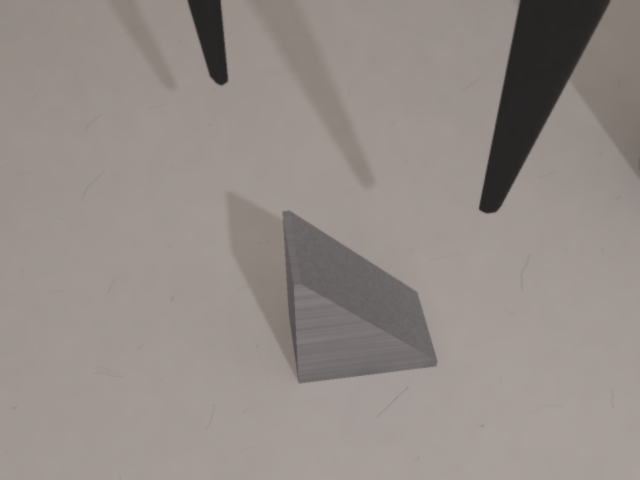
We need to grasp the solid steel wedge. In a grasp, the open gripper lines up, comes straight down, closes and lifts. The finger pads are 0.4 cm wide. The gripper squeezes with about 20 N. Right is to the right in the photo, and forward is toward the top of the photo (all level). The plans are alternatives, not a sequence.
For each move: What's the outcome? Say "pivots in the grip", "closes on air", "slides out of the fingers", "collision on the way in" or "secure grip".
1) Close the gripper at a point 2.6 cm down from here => closes on air
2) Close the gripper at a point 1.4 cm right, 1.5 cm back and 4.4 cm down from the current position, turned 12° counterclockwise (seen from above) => slides out of the fingers
